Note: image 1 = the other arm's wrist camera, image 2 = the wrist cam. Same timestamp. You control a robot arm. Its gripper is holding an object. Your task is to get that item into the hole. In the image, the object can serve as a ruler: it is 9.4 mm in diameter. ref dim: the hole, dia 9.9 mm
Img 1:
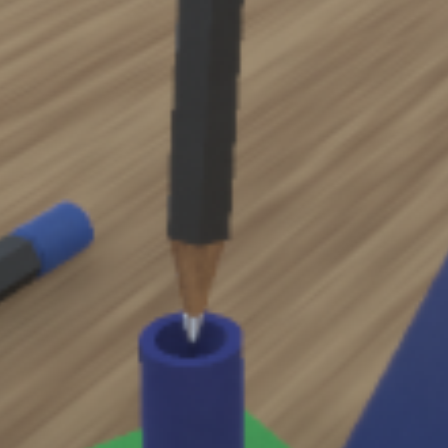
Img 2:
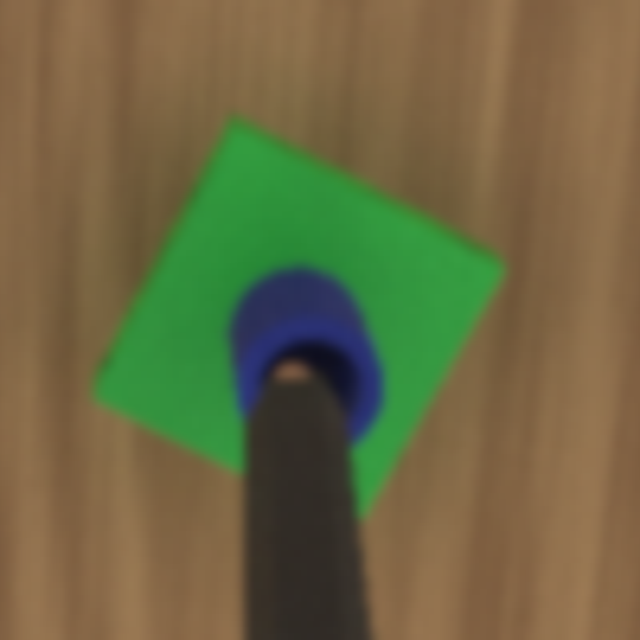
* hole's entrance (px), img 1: (191, 338)
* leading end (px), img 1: (192, 338)
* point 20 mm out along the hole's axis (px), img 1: (188, 209)
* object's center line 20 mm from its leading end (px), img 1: (199, 204)
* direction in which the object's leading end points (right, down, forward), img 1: [-0.09, 0.94, 0.34]
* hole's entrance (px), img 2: (310, 389)
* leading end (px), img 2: (292, 366)
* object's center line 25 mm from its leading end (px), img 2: (297, 452)
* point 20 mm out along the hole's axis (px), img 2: (323, 444)
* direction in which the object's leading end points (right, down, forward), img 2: [0.06, -0.42, 0.90]
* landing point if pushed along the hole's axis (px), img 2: (291, 361)
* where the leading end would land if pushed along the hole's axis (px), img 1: (192, 351)
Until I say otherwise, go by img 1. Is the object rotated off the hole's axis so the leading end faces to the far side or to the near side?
near side
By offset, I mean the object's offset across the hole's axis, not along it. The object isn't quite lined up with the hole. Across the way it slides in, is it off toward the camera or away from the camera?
toward
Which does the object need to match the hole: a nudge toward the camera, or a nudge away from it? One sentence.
It needs a nudge away from the camera.
